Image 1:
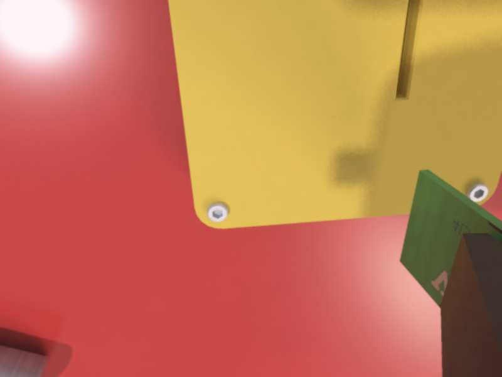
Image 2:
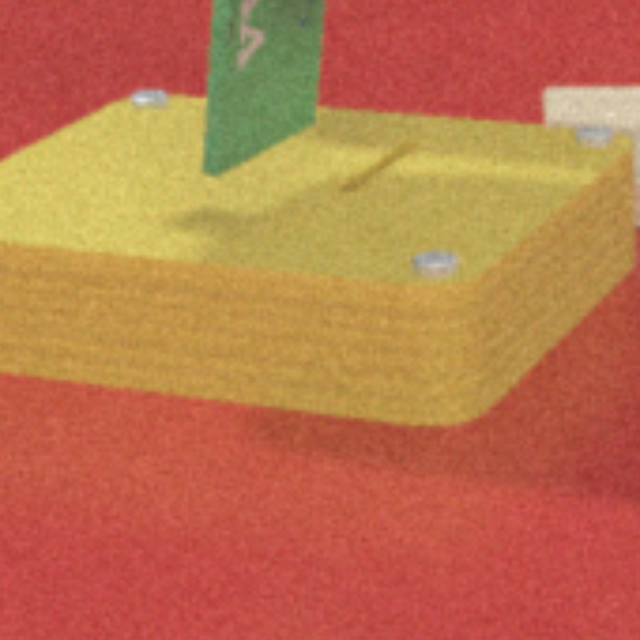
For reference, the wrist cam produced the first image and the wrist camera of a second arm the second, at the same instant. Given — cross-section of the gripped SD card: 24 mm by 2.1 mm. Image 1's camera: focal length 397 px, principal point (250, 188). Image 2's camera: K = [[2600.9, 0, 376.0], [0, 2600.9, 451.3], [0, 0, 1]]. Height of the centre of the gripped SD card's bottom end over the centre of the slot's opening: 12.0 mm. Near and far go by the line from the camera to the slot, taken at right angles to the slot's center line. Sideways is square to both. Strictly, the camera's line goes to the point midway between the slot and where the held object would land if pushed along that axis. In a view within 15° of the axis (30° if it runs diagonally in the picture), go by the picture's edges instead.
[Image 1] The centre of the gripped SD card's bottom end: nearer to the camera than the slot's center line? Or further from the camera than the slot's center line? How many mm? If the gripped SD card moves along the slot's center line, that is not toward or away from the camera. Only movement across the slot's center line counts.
23.5 mm further
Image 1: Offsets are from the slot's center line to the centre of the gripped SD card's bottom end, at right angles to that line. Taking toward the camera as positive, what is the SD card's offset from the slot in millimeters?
-23.5 mm
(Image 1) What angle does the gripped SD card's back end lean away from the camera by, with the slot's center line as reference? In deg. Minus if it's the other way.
6
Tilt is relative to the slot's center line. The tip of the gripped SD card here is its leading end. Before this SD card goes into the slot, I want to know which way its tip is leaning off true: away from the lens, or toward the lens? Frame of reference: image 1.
Toward the lens
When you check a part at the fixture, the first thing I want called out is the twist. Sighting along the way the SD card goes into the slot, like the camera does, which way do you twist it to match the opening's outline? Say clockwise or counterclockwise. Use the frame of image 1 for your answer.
counterclockwise
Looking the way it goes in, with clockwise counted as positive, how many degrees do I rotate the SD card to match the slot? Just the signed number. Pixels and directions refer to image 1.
-2
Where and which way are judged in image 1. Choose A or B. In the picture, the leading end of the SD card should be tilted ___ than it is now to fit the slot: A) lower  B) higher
B
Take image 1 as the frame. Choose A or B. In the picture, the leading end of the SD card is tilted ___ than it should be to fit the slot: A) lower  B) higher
A
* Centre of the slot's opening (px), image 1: (409, 40)
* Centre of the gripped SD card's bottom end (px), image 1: (412, 217)
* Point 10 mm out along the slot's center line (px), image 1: (432, 48)
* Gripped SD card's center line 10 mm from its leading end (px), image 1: (440, 243)
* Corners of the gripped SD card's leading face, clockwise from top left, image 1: (418, 169), (427, 168), (406, 259), (399, 260)
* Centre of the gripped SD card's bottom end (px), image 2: (260, 149)
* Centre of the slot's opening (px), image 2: (379, 164)
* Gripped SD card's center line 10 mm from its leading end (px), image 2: (266, 66)
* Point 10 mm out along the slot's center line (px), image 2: (376, 88)
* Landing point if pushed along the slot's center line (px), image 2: (265, 248)
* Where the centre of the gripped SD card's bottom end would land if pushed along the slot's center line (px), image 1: (391, 191)
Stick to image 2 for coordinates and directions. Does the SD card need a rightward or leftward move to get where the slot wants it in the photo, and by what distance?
Rightward, 14.5 mm
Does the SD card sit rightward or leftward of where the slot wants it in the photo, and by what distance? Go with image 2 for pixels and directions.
Leftward, 14.5 mm
